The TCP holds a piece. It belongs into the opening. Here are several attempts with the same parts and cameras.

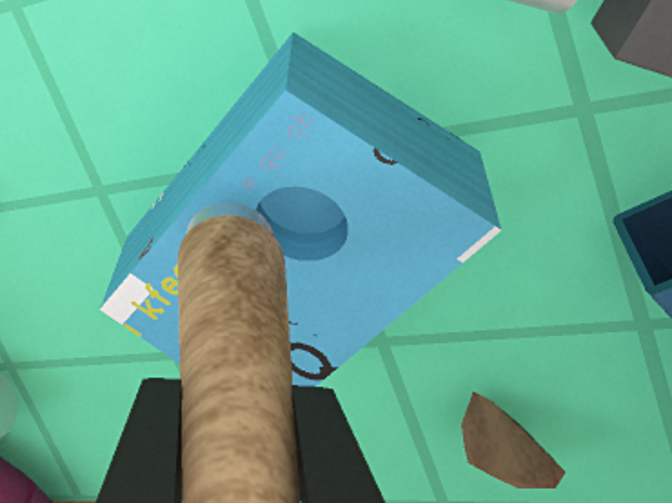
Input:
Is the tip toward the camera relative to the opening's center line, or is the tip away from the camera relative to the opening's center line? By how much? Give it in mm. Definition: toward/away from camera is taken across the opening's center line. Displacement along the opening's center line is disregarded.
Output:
Away, 4 mm
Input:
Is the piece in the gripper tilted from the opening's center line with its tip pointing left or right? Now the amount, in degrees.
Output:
Left, 8 degrees
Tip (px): [229, 239]
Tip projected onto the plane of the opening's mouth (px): [232, 226]

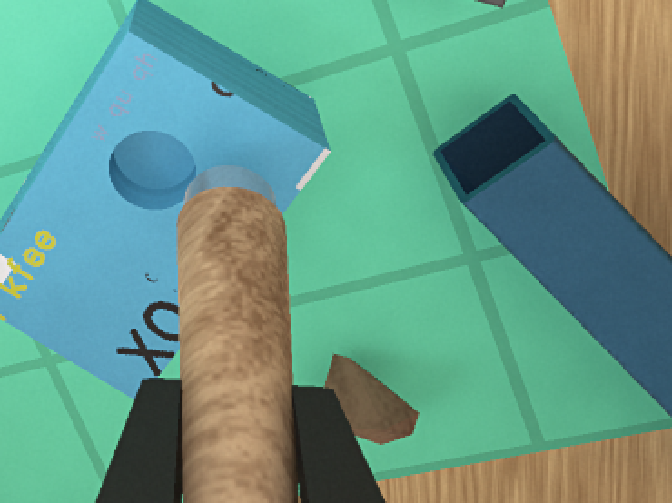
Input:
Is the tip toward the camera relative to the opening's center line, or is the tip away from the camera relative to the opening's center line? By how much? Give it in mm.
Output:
Away, 2 mm
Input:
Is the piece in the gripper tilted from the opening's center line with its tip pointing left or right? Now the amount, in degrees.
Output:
Left, 1 degree
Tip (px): [229, 199]
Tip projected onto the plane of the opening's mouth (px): [229, 187]

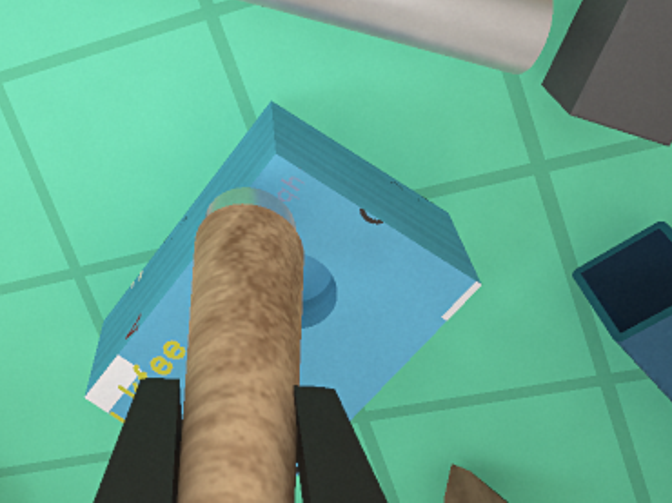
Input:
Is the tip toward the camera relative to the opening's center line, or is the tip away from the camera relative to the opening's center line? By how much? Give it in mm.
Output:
Toward, 14 mm
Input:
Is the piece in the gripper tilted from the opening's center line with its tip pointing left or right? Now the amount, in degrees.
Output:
Right, 2 degrees
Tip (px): [249, 224]
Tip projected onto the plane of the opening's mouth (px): [249, 222]

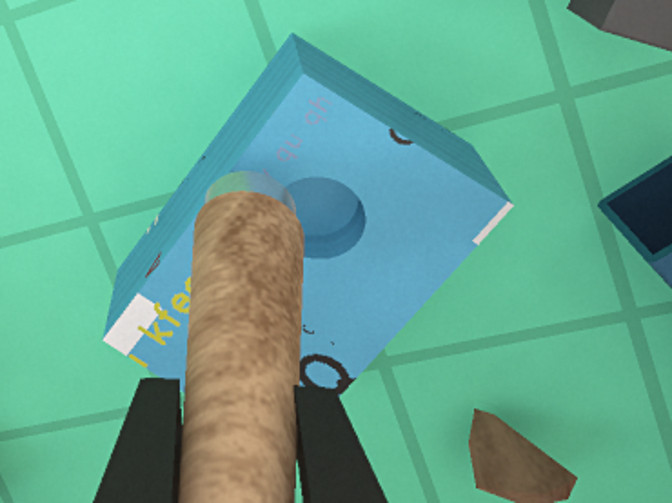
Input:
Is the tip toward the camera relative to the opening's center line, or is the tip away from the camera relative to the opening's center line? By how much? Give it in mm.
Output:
Toward, 4 mm
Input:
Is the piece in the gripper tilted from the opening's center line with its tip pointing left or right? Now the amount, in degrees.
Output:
Right, 5 degrees
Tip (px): [249, 205]
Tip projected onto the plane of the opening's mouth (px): [249, 201]

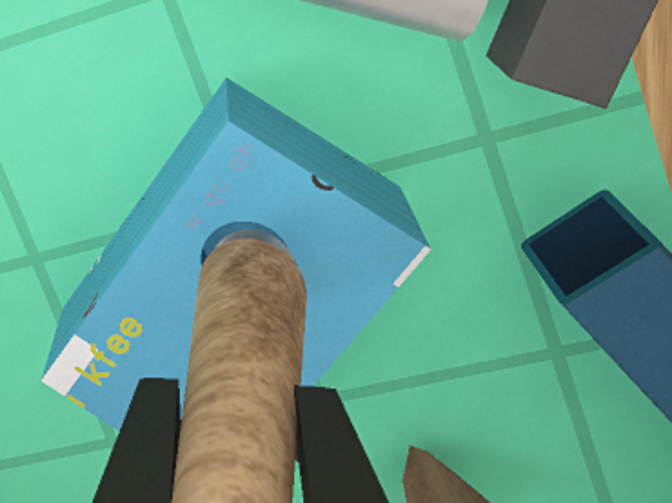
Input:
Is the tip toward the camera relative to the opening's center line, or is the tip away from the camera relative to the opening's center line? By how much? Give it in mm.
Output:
Away, 1 mm
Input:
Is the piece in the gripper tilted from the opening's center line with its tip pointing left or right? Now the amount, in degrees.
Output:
Right, 5 degrees
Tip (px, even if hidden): [253, 271]
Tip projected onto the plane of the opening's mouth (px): [253, 266]

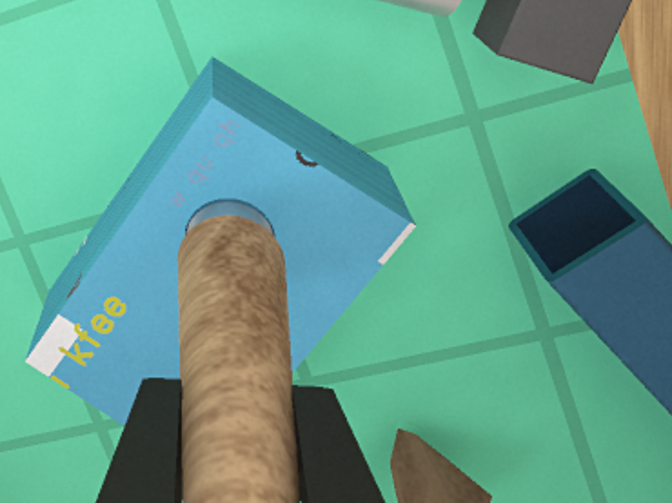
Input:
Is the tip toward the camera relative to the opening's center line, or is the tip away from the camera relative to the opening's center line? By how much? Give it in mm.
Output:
0 mm
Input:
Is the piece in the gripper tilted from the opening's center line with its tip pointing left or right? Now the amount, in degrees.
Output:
0 degrees
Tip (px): [229, 239]
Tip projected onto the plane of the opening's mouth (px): [229, 239]

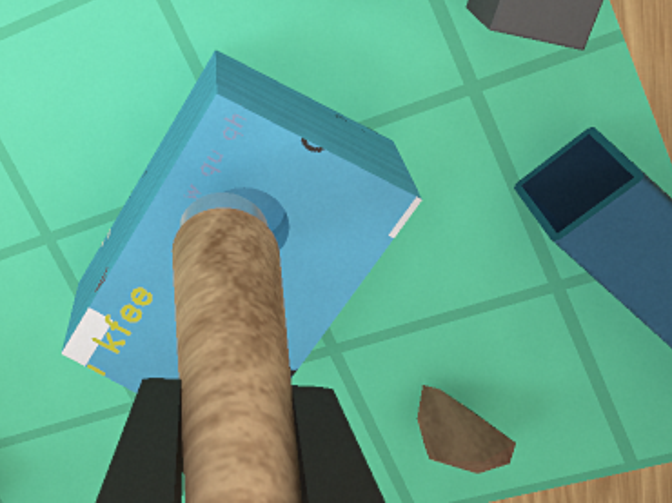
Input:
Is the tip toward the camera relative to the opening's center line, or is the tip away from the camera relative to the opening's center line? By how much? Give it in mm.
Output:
Toward, 4 mm
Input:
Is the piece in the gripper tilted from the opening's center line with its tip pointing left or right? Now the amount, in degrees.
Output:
Left, 1 degree
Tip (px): [223, 229]
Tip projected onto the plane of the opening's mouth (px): [222, 209]

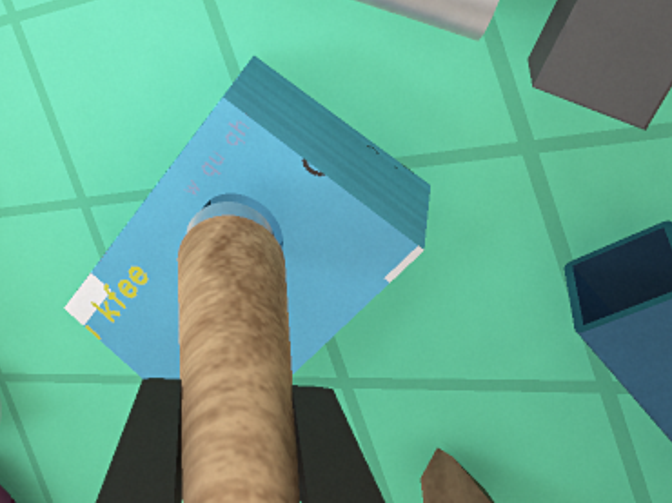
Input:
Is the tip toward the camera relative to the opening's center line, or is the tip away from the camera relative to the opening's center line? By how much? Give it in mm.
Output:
Toward, 2 mm
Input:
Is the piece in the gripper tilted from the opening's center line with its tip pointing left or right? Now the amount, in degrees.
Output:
Left, 15 degrees
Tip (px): [229, 239]
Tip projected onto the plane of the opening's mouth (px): [239, 220]
